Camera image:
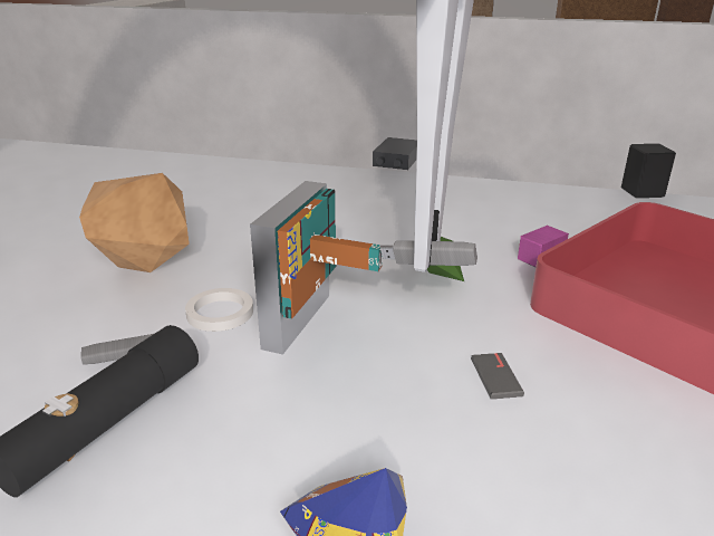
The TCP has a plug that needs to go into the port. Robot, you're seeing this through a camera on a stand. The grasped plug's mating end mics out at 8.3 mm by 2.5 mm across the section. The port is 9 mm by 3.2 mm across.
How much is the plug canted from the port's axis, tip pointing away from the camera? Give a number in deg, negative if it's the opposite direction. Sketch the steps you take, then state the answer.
If it were straight, the plug would be seen about 75° from end-on
It's seen about 71° from end-on
Its rear end leans 75 - 71 = 4° nearer to the camera, so its tip points further from the camera
Answer: 4
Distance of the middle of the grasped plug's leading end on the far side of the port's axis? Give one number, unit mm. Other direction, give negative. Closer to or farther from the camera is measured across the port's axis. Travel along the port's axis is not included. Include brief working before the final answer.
Tip at (381, 252), port at (380, 258)
Gap along the axis ≈ 3.3 mm
Pushed straight in, it lands at (375, 251)
Its miss has a component of 6.3 px nearer to the camera
Scale that way ≈ 0.56 px/mm
Offset = 6.3 / 0.56 = 11.2 mm
Answer: -11.2
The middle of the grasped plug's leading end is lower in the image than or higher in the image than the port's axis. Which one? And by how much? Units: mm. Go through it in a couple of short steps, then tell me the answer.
Tip at (381, 252), port at (380, 258)
Gap along the axis ≈ 3.3 mm
Pushed straight in, it lands at (375, 251)
Its miss has a component of 6.6 px toward the top of the picture
Scale that way ≈ 2.06 px/mm
Offset = 6.6 / 2.06 = 3.2 mm
Answer: 3.2 mm higher
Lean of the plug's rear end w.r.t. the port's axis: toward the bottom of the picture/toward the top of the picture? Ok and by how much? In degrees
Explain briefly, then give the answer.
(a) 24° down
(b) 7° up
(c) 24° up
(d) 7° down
Tip at (381, 252)
30 mm back along its center line: (443, 253)
If it were straight, that would be at (444, 262)
The difference has a component of 8.5 px toward the top of the picture
At about 2.18 px/mm, that's 8.5 / 2.18 = 3.9 mm
Its rear end leans asin(3.9 / 30) = 7° that way, so its tip points toward the bottom of the picture
Answer: b
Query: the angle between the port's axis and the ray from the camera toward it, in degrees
75
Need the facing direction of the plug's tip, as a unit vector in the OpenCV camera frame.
[-0.93, -0.03, 0.37]
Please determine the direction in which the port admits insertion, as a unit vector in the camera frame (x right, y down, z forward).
[-0.94, -0.16, 0.30]
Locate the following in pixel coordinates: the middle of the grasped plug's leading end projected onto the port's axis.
(386, 259)
